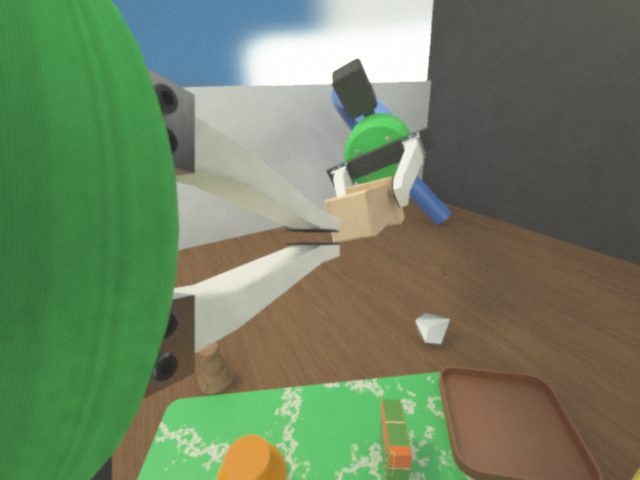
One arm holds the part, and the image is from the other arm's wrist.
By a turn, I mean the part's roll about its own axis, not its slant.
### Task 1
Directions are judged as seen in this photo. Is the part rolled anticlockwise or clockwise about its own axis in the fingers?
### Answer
Clockwise
